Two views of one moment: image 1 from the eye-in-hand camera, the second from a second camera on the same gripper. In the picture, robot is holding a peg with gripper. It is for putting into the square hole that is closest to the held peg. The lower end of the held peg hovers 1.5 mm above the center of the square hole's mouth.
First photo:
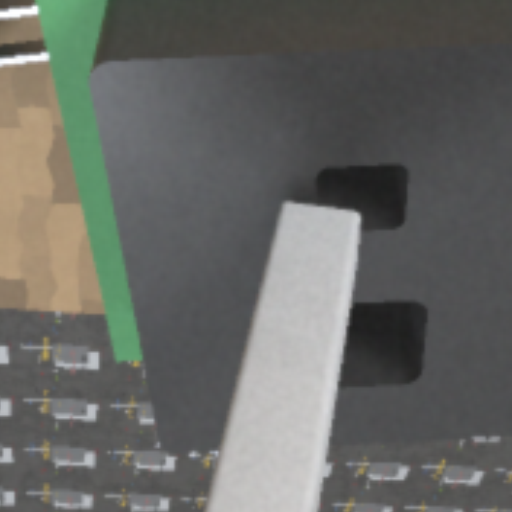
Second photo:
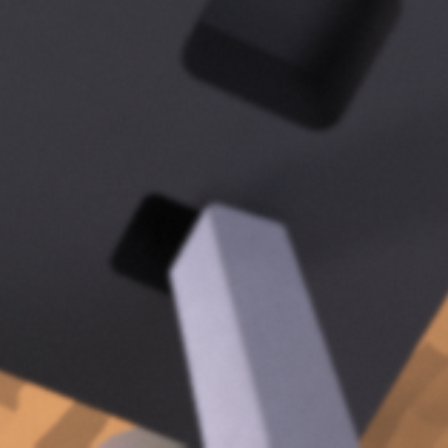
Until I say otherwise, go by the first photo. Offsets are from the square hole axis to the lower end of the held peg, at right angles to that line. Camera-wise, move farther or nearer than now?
Nearer
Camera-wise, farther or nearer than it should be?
Farther
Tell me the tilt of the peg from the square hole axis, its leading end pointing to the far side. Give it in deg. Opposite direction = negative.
-3
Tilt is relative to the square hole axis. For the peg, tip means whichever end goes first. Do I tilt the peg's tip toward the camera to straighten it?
No.
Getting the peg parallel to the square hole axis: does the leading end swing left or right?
Left
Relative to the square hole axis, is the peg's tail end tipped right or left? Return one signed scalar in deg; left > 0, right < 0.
13
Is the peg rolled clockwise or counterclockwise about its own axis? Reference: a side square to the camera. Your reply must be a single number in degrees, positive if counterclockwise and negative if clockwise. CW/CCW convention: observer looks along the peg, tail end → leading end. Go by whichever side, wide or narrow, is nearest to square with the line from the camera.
7
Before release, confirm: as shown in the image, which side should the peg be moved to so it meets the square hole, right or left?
Right
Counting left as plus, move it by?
-5.8 mm
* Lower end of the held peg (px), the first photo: (320, 229)
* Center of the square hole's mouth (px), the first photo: (361, 199)
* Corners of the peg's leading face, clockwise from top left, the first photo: (284, 201), (357, 211), (354, 257), (285, 247)
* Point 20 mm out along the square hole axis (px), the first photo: (380, 327)
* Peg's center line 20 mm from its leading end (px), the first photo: (292, 367)
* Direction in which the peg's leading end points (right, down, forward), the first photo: [0.19, -0.63, 0.75]
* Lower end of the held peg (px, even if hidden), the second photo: (228, 249)
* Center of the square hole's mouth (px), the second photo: (171, 248)
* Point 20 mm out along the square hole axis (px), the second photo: (150, 370)
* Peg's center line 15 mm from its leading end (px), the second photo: (252, 340)
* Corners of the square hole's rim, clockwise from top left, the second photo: (147, 187), (240, 227), (195, 307), (103, 268)
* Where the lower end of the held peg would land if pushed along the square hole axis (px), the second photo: (229, 241)
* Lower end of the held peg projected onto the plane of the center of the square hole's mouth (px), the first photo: (319, 221)
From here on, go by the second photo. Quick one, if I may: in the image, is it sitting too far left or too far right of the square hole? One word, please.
right
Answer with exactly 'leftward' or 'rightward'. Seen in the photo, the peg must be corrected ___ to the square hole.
leftward
